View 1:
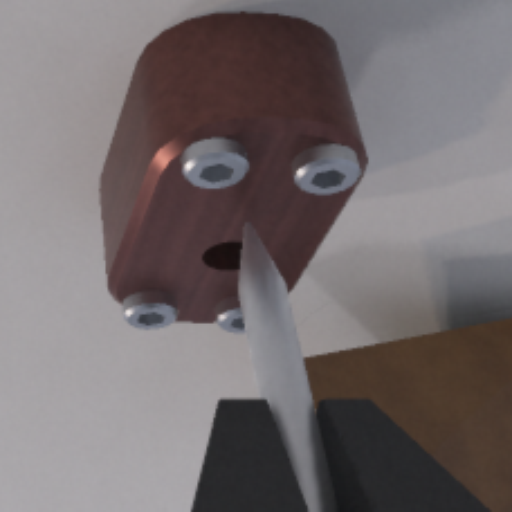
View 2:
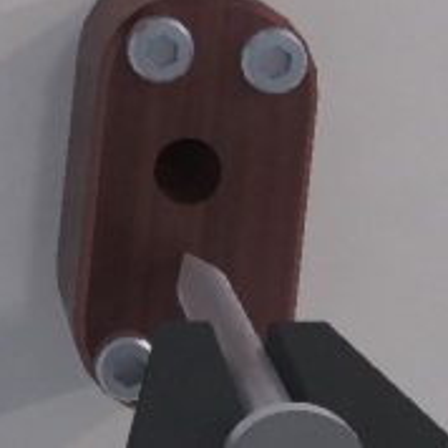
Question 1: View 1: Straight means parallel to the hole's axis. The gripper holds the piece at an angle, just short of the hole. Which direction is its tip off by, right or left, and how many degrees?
Left, 2 degrees
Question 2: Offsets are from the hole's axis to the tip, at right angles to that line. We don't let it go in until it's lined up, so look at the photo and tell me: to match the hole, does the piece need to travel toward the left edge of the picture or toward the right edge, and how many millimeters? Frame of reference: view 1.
Toward the left edge, 2 mm
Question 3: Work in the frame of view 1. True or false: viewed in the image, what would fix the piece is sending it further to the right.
False
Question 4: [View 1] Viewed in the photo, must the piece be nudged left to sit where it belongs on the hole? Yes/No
Yes
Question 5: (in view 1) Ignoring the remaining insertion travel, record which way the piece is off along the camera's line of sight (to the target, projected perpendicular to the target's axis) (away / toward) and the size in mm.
Toward, 8 mm
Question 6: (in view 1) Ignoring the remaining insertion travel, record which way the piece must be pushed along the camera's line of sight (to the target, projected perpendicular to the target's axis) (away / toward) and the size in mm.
Away, 8 mm
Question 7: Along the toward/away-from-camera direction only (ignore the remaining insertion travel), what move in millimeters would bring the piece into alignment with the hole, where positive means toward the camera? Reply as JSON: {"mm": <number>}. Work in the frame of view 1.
{"mm": -8}
